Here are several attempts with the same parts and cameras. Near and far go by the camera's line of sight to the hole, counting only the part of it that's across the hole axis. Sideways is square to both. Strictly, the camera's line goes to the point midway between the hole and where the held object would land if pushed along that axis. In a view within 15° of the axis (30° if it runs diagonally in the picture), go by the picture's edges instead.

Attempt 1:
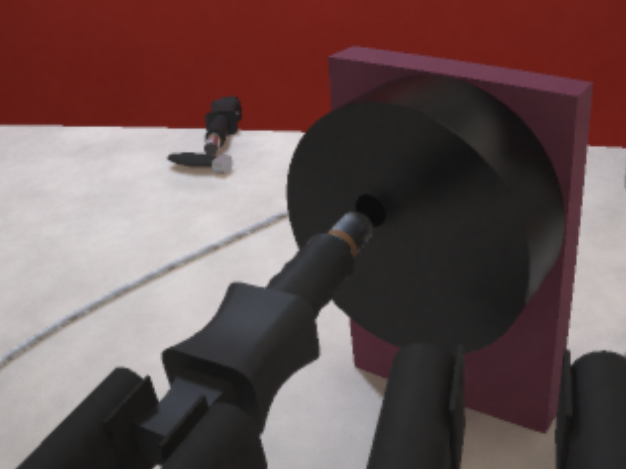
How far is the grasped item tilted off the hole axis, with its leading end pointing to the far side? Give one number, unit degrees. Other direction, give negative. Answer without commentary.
7
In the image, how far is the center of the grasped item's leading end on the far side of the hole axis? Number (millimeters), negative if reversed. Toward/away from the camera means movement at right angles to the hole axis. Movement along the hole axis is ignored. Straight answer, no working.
1
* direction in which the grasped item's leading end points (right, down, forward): [0.28, -0.44, 0.85]

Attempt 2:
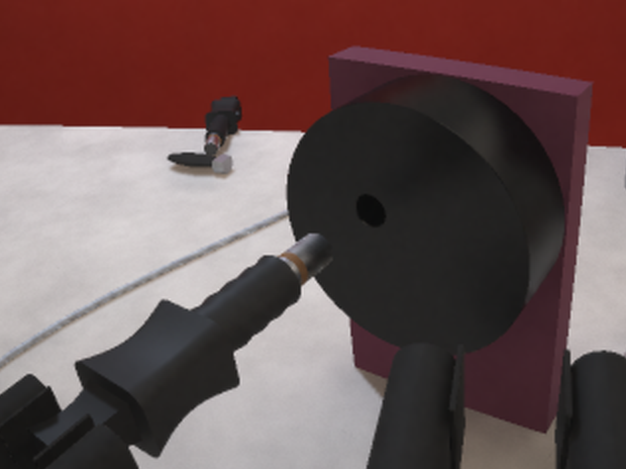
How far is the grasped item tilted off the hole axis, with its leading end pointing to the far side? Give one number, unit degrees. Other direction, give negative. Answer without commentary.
0
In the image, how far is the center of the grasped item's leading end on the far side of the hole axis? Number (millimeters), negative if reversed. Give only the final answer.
4
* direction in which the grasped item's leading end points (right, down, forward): [0.43, -0.41, 0.80]

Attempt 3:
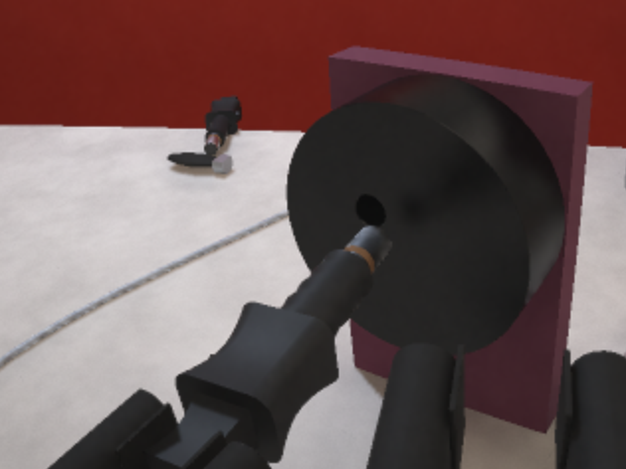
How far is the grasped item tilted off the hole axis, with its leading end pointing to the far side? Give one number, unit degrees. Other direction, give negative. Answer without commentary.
6
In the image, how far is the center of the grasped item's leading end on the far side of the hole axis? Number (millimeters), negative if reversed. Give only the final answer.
-4
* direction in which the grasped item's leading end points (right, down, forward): [0.29, -0.44, 0.85]

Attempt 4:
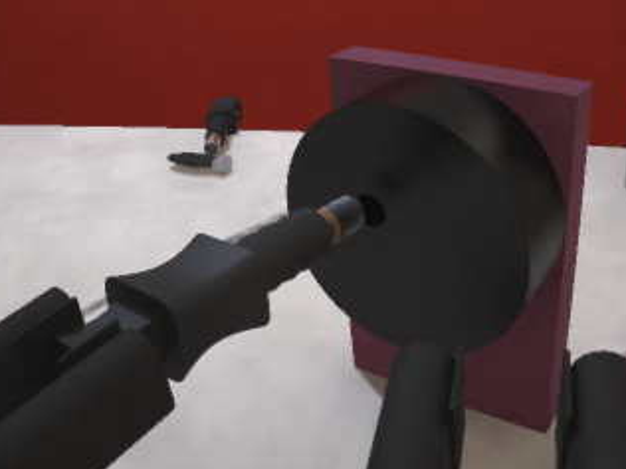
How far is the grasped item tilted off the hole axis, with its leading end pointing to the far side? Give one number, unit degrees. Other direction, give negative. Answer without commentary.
4
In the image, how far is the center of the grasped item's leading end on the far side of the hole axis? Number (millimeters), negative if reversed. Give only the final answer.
-4
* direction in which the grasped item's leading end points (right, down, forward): [0.44, -0.31, 0.84]

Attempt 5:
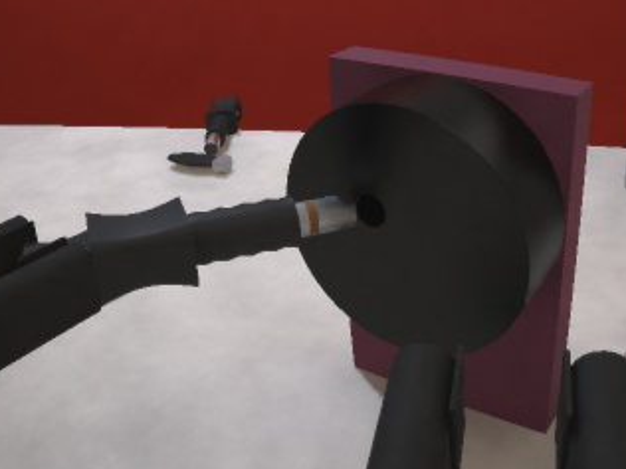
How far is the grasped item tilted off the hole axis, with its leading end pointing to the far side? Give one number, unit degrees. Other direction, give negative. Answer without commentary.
-23
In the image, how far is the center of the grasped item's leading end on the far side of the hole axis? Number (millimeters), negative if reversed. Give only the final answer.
3
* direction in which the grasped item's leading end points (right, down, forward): [0.85, -0.17, 0.51]
